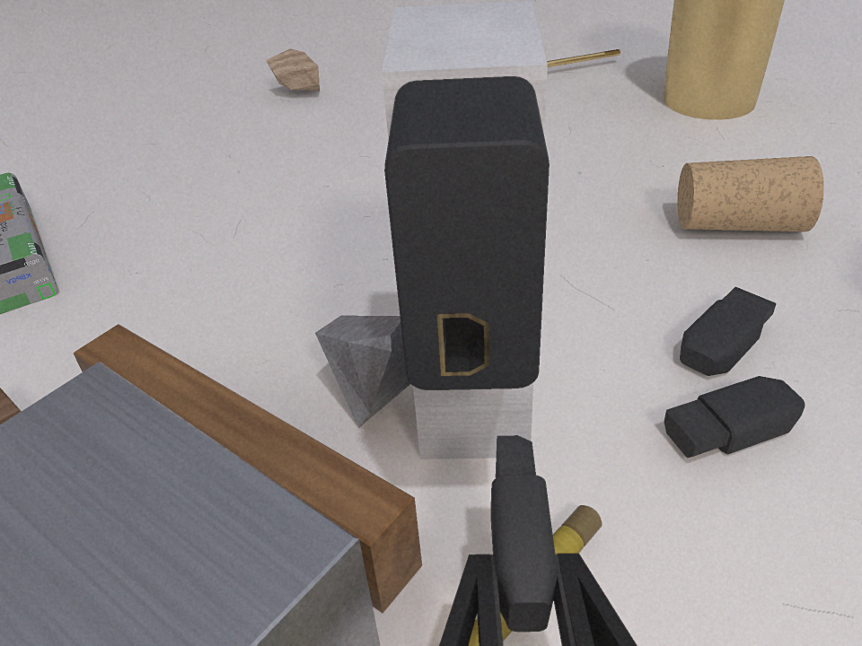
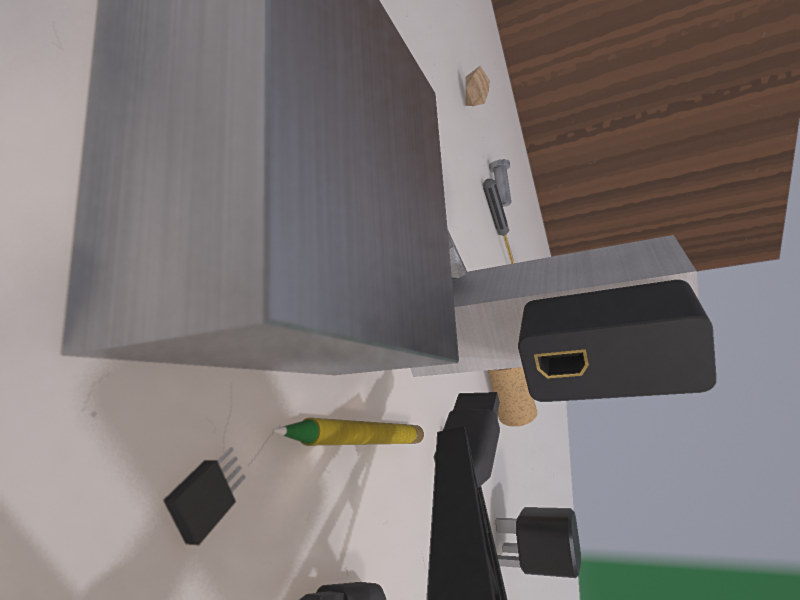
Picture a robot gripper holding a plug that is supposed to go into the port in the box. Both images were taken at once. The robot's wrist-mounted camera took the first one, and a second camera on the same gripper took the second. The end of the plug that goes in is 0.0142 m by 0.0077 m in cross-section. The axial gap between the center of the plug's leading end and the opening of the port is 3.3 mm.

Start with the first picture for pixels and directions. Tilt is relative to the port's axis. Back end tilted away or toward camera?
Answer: away
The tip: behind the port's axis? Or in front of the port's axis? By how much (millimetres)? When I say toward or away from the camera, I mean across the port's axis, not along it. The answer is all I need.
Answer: behind, 30.2 mm
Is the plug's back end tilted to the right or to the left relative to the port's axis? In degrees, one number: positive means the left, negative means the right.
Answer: -1
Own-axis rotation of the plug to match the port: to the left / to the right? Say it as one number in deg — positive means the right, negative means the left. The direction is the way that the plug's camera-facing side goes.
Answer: -1
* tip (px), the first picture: (513,455)
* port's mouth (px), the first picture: (464,345)
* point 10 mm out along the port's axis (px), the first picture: (464,380)
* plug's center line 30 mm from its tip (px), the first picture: (525,579)
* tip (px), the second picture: (480,400)
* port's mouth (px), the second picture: (561,364)
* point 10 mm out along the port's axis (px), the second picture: (561,381)
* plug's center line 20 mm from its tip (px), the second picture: (469,439)
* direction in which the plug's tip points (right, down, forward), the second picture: [0.32, -0.45, 0.83]
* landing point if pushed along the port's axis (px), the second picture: (481,395)
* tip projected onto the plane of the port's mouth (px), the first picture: (512,444)
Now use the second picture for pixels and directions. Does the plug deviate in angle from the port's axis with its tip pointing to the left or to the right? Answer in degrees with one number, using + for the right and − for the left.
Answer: 1
